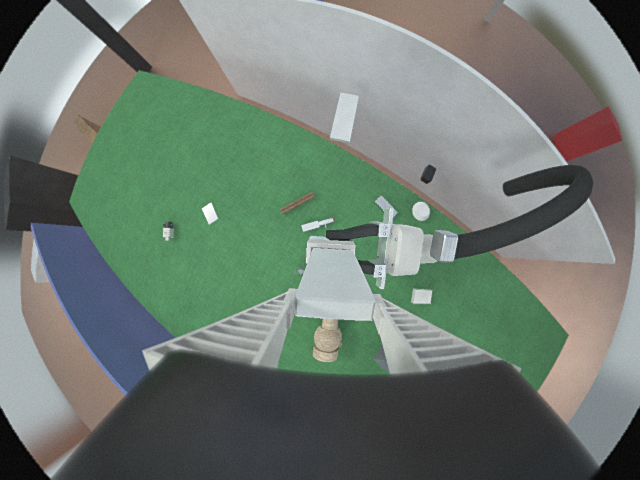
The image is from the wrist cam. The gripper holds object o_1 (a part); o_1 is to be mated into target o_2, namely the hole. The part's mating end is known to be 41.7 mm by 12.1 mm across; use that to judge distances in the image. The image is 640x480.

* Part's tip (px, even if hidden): (332, 254)
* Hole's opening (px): (330, 254)
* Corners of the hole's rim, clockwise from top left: (311, 247), (350, 250), (349, 261), (310, 259)
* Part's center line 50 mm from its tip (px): (333, 268)
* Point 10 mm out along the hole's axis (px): (330, 256)
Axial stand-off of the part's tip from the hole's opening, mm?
Can't tell exactly from nearly end-on: about 0 to 21 mm. A look from the side would settle it.
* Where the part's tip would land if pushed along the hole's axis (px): (332, 252)
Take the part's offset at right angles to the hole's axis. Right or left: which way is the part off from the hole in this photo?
It's off to the right.
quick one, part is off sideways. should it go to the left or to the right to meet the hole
to the left
